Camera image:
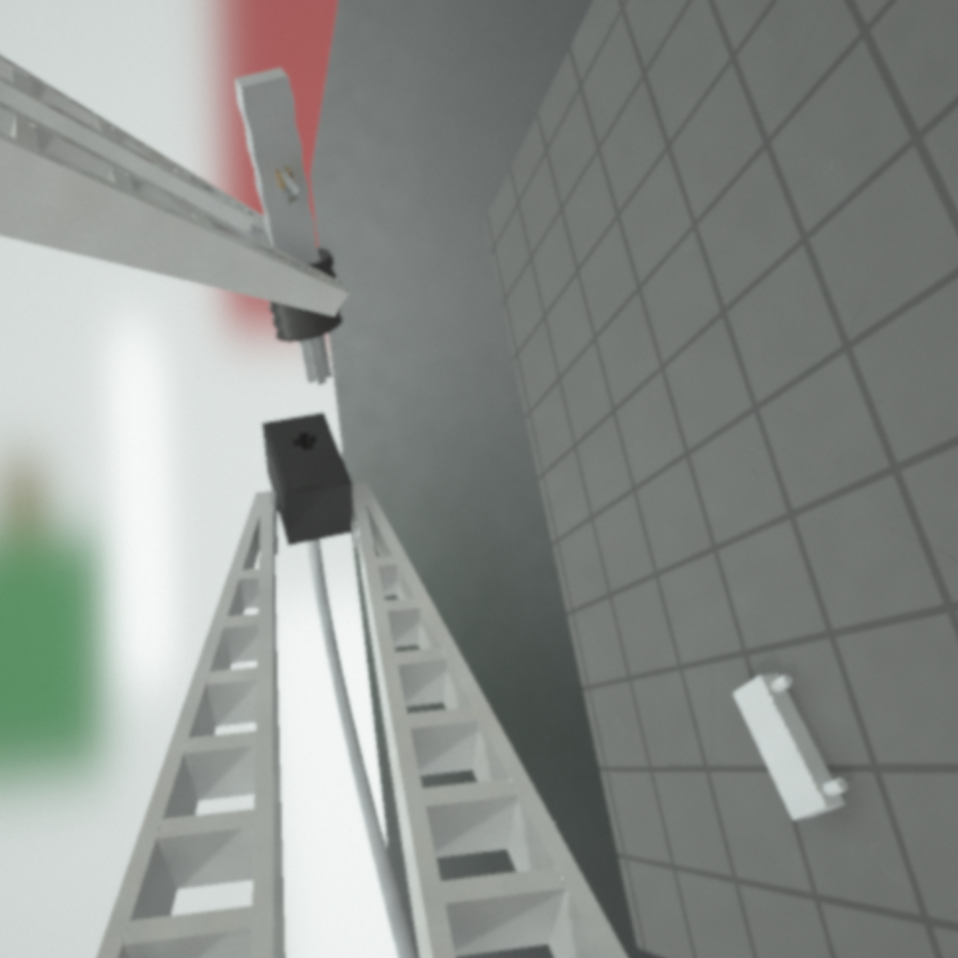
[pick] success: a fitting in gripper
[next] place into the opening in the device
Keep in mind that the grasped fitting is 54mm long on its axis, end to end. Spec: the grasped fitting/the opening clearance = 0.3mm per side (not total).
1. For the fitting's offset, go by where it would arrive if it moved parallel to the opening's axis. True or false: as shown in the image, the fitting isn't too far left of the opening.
True

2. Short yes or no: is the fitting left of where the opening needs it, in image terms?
No

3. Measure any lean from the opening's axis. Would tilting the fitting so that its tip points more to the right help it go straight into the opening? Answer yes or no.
no

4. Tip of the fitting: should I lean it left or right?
Left.

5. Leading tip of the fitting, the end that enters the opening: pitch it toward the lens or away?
Toward the lens
